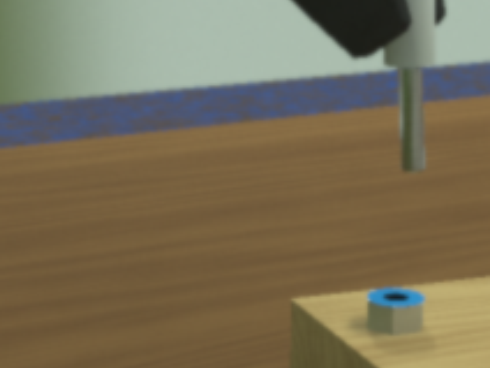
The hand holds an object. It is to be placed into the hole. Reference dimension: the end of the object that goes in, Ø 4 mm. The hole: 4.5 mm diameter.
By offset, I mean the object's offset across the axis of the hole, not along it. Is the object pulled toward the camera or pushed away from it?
pushed
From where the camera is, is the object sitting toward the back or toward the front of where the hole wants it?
back
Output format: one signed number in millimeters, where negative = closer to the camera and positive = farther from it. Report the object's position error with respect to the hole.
2
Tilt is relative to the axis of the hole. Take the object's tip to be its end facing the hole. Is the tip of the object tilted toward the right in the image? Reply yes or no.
yes
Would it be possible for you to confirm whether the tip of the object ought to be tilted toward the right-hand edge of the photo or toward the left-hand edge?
It ought to be tilted toward the left-hand edge.
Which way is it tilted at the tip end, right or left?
right
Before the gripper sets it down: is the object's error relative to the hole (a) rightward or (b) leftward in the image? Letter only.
a
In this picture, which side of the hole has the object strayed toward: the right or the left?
It has strayed toward the right.
